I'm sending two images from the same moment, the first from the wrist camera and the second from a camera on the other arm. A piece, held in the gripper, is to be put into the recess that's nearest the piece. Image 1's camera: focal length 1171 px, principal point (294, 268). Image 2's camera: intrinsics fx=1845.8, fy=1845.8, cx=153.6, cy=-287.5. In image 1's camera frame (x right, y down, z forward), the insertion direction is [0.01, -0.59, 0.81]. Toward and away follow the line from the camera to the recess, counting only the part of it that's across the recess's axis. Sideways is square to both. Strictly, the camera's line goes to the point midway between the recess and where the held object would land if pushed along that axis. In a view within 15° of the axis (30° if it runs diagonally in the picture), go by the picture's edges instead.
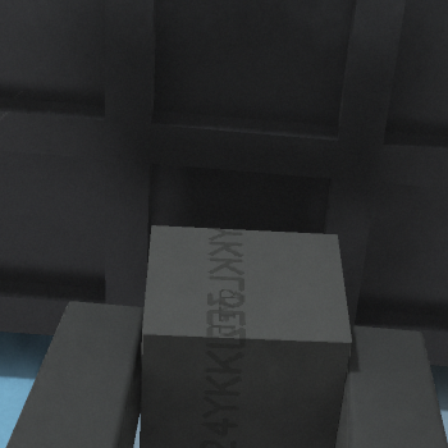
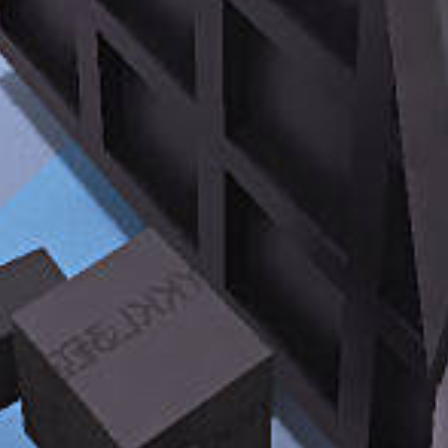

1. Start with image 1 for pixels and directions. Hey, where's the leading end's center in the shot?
(239, 302)
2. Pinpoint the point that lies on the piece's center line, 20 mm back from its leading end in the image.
(240, 413)
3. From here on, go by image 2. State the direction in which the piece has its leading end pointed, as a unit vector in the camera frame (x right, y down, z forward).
[0.79, -0.37, 0.48]
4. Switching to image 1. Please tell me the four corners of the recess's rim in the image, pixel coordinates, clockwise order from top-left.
(149, 163), (333, 178), (314, 321), (146, 308)
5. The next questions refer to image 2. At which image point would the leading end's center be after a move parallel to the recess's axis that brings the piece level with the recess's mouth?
(285, 302)
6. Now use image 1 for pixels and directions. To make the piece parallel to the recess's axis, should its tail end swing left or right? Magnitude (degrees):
left, 3 degrees
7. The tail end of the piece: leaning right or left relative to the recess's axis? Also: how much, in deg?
right, 3 degrees
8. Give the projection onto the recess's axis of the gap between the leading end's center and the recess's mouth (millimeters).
11 mm
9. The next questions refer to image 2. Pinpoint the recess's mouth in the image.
(280, 291)
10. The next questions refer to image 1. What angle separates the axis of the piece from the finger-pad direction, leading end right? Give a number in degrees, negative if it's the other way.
-4
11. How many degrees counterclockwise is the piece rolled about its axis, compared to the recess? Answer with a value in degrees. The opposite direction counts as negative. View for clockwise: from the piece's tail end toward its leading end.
0
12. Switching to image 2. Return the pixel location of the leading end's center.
(211, 347)
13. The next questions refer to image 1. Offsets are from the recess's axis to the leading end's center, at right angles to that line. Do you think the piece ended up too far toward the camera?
No
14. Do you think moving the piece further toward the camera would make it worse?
No
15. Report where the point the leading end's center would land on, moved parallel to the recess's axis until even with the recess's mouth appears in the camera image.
(243, 252)
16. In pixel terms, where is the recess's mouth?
(235, 246)
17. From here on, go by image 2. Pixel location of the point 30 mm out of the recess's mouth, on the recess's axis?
(70, 418)
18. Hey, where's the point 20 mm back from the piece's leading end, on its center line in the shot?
(74, 441)
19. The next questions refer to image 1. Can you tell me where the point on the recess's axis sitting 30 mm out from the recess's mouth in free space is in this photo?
(222, 399)
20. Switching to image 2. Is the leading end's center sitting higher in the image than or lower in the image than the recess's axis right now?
lower
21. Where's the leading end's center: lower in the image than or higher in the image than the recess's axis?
lower
